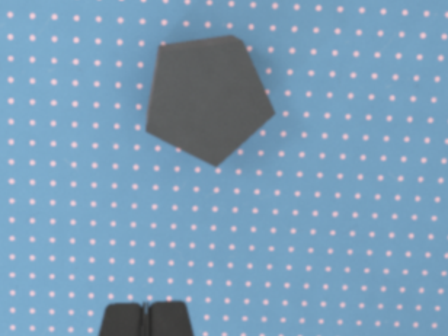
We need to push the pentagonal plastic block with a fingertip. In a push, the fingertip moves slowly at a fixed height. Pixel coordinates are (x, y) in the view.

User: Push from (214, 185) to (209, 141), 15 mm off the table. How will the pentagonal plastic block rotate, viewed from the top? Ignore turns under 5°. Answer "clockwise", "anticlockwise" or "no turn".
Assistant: no turn
